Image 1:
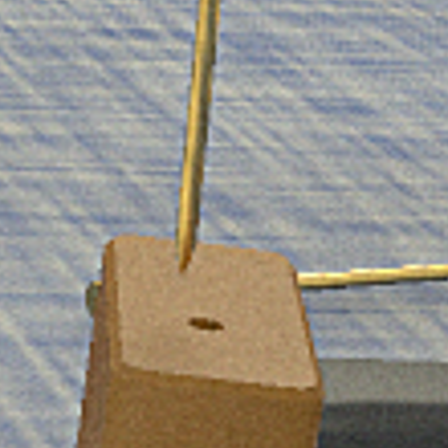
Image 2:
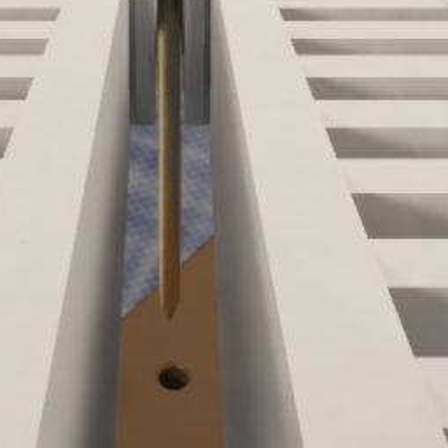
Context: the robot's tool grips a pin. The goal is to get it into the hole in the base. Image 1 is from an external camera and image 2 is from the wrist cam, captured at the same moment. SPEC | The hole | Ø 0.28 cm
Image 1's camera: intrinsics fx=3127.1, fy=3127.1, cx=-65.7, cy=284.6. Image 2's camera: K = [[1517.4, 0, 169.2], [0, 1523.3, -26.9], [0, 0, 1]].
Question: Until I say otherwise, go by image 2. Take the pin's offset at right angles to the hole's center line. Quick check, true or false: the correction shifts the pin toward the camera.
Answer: True
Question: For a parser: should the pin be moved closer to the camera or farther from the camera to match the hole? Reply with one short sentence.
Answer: It should be moved closer to the camera.
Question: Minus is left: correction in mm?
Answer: 0.7 mm
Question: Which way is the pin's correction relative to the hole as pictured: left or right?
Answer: Right
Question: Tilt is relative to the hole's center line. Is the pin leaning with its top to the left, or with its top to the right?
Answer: Top to the left
